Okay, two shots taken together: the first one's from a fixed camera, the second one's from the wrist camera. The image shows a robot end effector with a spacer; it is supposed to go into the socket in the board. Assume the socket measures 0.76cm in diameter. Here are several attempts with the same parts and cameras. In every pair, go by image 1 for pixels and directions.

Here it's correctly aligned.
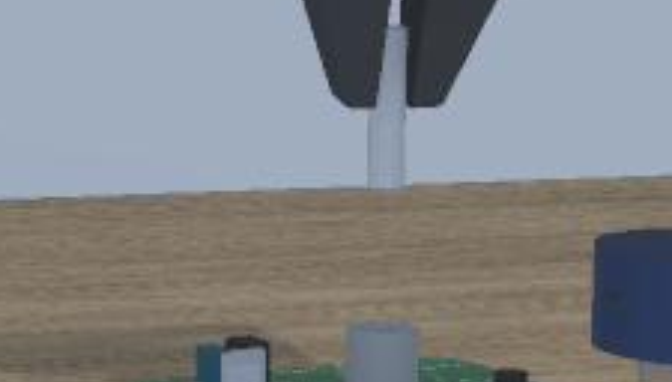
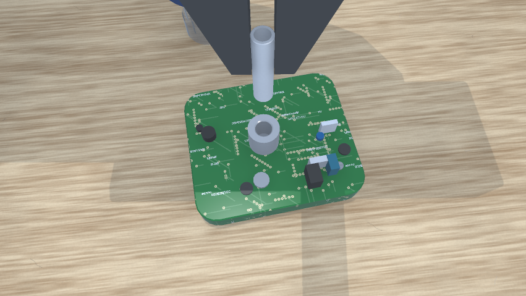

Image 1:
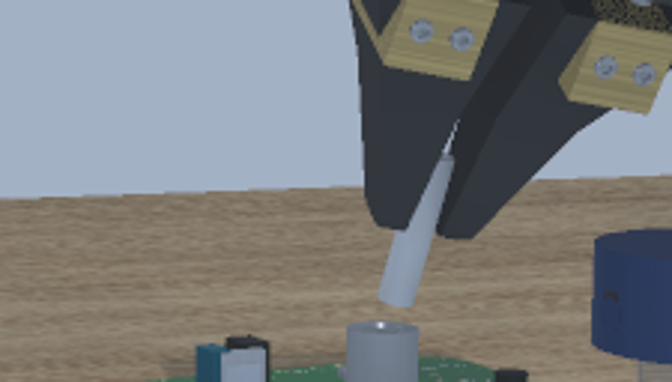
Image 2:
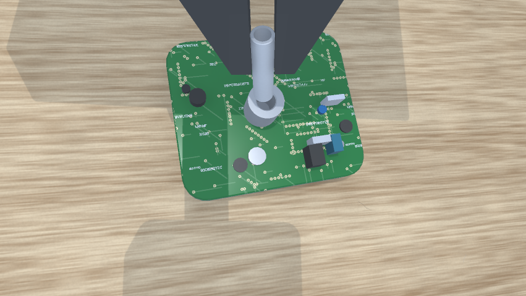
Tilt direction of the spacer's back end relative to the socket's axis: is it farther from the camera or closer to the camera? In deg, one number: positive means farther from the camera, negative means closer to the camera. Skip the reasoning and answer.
-9

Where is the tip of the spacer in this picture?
(394, 300)

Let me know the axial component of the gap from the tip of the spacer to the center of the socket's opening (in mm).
5.4 mm
